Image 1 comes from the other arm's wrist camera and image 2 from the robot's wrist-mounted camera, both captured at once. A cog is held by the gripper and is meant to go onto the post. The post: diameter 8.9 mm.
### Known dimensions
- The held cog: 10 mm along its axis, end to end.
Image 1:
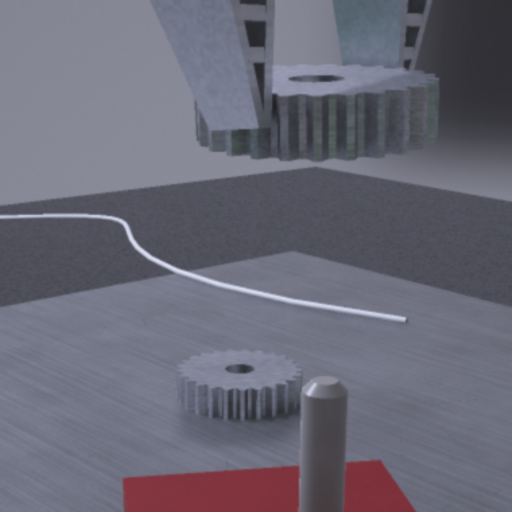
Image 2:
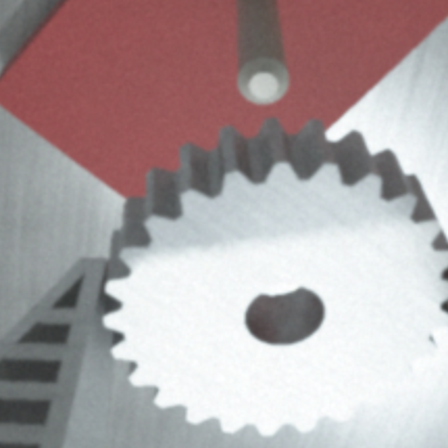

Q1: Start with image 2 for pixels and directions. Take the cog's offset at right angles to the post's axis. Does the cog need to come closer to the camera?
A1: Yes.
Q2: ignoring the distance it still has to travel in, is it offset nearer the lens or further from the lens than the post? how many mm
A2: further from the lens, 3.3 mm
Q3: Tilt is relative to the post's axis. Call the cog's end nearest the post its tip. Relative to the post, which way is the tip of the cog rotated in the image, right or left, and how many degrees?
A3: Left, 4 degrees
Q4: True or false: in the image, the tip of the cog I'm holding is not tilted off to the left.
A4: False
